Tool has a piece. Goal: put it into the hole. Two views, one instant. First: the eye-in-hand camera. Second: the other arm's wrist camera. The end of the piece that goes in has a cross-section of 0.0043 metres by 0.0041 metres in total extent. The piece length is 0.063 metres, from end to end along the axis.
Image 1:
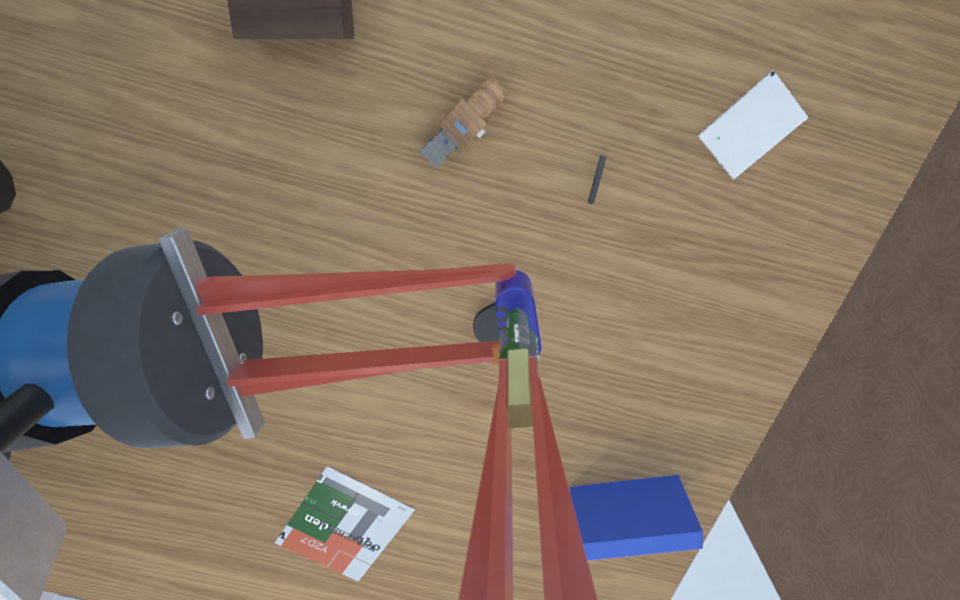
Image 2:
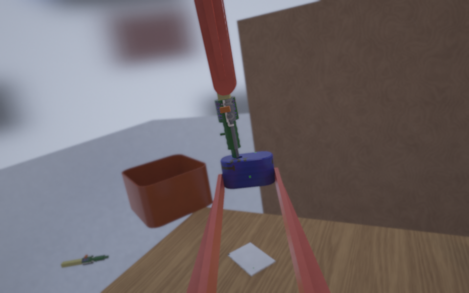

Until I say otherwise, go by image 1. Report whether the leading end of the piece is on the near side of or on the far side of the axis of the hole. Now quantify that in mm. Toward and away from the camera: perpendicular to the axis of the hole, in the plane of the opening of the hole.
near side, 1 mm

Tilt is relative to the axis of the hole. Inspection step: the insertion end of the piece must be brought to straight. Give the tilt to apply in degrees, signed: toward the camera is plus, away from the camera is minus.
3°

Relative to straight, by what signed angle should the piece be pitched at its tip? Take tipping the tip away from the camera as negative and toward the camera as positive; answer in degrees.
+3°
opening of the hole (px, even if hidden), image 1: (517, 316)
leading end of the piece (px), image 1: (517, 313)
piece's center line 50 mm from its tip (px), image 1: (519, 388)
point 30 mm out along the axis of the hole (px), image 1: (521, 361)
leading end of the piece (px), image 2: (236, 156)
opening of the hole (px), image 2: (238, 157)
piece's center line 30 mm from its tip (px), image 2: (226, 105)
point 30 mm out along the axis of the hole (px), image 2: (231, 104)
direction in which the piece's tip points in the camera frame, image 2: [0.18, 0.94, 0.28]
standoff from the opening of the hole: 0 mm
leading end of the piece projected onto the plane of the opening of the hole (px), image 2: (236, 157)
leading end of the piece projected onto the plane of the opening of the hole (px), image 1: (517, 312)
